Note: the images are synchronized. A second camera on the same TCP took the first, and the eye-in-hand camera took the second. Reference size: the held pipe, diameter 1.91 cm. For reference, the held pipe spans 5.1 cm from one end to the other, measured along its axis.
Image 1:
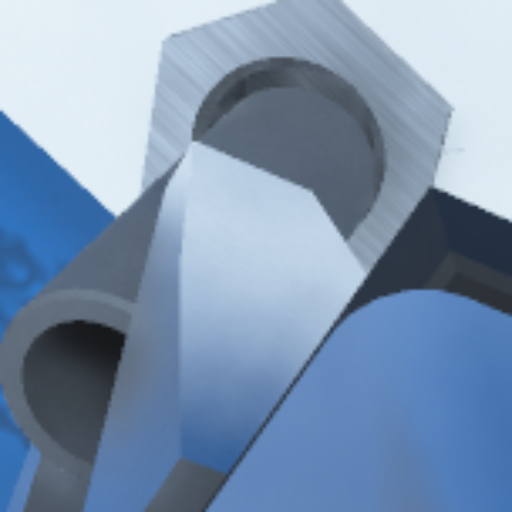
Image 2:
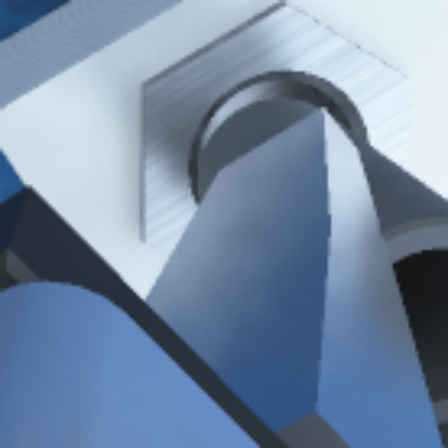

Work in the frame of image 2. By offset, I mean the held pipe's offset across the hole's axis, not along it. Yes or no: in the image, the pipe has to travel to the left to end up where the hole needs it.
No

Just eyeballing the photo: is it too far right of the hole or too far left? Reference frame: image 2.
It's too far left.

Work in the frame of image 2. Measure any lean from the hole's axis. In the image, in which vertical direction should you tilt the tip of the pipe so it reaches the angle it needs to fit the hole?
Up

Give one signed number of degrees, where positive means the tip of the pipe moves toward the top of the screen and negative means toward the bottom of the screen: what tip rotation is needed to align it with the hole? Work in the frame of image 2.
4

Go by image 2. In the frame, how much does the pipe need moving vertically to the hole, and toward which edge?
1.0 mm, toward the top edge

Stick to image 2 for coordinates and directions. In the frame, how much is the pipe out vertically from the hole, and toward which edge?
1.0 mm, toward the bottom edge
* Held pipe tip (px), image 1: [292, 169]
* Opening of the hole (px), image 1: [286, 156]
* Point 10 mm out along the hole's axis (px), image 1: [260, 185]
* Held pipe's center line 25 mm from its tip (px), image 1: [211, 263]
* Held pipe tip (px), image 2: [276, 177]
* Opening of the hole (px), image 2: [281, 163]
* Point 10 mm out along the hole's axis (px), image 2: [306, 189]
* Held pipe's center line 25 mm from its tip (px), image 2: [339, 238]
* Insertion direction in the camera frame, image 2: [-0.32, -0.39, 0.86]
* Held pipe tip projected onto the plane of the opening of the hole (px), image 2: [271, 172]
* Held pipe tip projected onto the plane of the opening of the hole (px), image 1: [297, 163]

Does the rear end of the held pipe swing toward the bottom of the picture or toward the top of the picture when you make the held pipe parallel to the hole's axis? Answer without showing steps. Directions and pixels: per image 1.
Up

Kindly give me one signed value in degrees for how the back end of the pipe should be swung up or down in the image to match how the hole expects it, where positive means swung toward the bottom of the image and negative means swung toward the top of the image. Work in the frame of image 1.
-3°

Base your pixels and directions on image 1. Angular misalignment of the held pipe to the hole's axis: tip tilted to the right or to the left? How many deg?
3° right

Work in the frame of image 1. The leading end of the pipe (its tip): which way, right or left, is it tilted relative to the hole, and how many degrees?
Right, 3°
